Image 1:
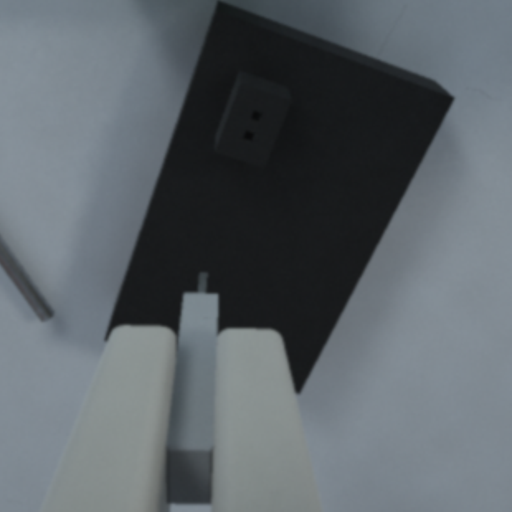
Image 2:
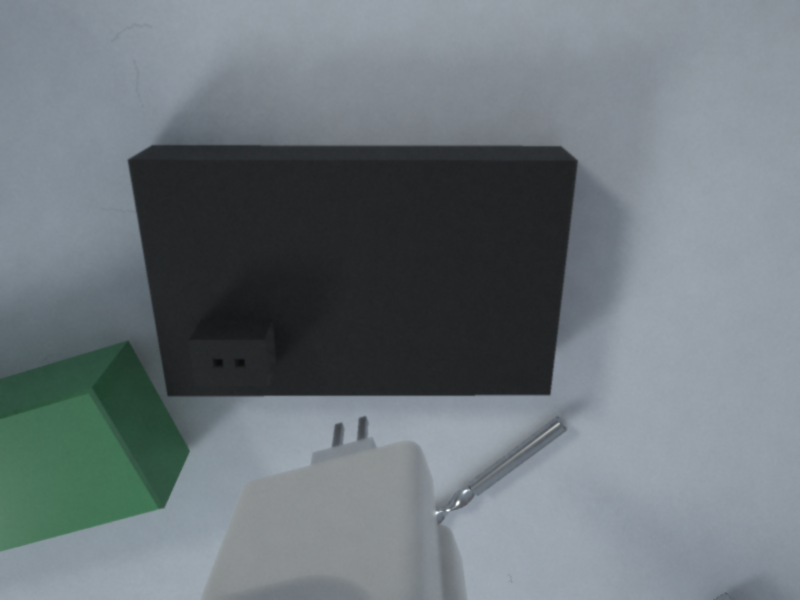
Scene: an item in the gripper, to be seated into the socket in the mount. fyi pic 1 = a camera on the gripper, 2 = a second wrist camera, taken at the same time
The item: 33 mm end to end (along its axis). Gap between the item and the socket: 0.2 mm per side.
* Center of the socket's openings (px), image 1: (252, 126)
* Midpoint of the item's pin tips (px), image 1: (203, 285)
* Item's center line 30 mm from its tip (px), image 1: (190, 454)
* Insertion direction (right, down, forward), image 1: [-0.01, -0.41, 0.91]
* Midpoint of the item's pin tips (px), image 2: (351, 423)
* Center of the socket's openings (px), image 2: (229, 363)
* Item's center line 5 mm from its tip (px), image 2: (349, 445)
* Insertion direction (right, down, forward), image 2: [-0.01, -0.41, 0.91]
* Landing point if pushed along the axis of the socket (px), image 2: (357, 366)
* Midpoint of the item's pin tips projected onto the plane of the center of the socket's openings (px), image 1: (206, 233)
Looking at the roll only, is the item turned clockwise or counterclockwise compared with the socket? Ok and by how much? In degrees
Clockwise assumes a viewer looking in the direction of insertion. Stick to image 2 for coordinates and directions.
Counterclockwise, 18 degrees
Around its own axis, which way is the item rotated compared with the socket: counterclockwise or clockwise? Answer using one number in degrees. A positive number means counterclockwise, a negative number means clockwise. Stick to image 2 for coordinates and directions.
+18
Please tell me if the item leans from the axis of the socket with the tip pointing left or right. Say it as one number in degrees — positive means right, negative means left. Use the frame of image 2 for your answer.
0
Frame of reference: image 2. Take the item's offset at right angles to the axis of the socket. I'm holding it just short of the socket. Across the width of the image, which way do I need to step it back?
To the left.
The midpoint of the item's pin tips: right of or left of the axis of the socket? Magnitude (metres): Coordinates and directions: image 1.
Left, 0.007 m
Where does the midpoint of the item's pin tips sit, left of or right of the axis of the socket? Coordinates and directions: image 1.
Left
